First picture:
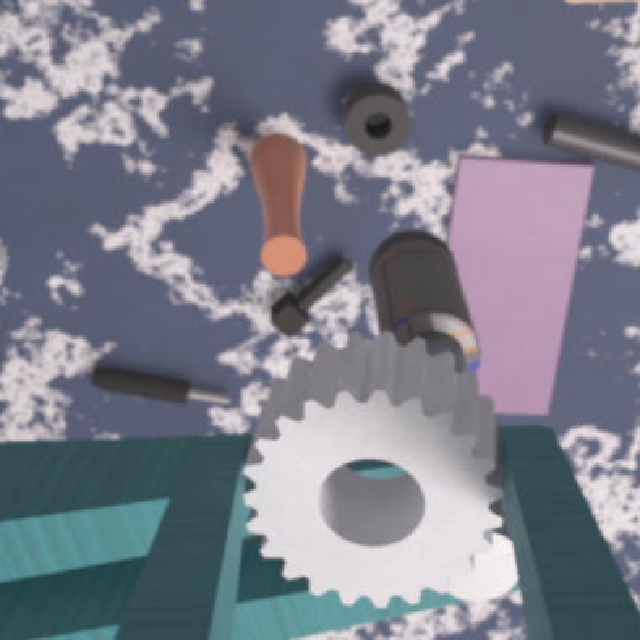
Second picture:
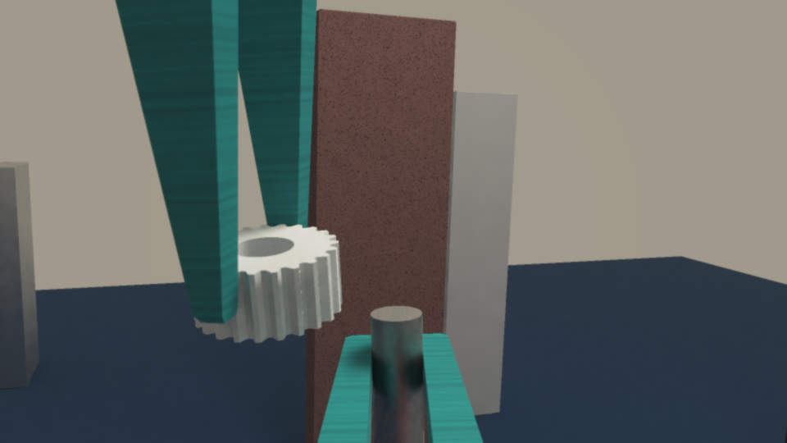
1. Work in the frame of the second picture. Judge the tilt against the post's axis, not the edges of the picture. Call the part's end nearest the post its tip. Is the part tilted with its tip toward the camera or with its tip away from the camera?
It's tilted 8° with its tip away from the camera.
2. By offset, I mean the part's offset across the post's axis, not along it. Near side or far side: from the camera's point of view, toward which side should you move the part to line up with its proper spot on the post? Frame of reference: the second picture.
Far side
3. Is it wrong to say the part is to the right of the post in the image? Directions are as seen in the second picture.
Yes
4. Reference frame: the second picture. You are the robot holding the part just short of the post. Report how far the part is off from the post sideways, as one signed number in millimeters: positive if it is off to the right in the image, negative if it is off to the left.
-27 mm
